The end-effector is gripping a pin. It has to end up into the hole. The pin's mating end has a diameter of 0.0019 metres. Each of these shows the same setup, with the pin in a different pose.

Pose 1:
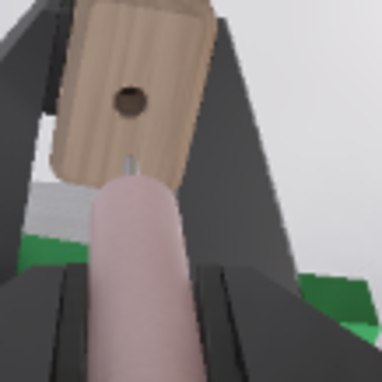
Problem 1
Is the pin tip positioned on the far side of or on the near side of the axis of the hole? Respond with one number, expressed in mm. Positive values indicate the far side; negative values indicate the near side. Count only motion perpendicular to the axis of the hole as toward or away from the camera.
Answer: 0.3

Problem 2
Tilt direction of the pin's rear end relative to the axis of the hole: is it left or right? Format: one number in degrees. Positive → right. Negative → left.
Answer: 0.3

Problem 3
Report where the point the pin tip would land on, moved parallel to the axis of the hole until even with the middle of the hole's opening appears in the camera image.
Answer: x=127, y=105

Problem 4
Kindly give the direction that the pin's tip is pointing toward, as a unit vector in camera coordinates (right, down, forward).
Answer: [-0.03, -0.29, 0.96]

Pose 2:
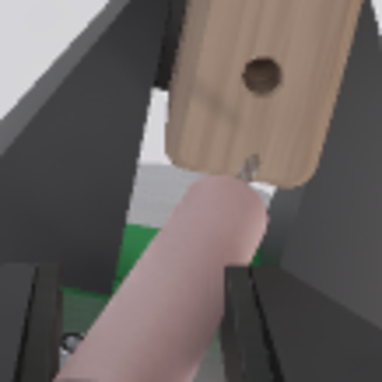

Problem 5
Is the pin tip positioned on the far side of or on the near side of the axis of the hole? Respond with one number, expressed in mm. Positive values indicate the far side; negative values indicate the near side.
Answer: 9.1

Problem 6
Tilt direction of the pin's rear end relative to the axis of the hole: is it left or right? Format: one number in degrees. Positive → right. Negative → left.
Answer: -17.3

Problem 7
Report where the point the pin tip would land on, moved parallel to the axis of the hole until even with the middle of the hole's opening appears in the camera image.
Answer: x=257, y=145

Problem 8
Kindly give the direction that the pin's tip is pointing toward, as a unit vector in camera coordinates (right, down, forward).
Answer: [0.37, -0.30, 0.88]

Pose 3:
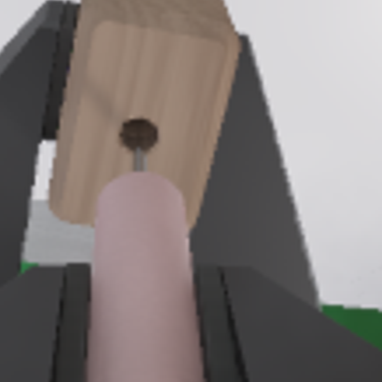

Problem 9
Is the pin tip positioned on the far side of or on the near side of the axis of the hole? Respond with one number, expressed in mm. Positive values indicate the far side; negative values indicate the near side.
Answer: 1.3

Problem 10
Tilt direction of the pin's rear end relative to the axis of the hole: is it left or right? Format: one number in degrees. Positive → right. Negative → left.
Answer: -0.3

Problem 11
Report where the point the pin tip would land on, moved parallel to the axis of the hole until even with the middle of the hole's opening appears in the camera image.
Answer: x=138, y=145

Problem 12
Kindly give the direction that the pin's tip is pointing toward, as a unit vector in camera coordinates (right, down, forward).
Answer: [0.00, -0.31, 0.95]

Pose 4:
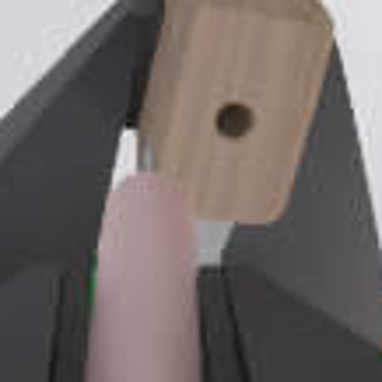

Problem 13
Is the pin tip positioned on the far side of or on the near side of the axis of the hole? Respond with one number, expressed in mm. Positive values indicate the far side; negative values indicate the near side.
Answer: 1.1

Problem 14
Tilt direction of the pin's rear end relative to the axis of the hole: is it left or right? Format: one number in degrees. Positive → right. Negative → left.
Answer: -2.6

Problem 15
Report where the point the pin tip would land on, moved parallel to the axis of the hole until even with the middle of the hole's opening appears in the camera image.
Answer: x=151, y=144

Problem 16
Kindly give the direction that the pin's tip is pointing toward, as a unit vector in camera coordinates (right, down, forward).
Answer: [0.04, -0.32, 0.95]
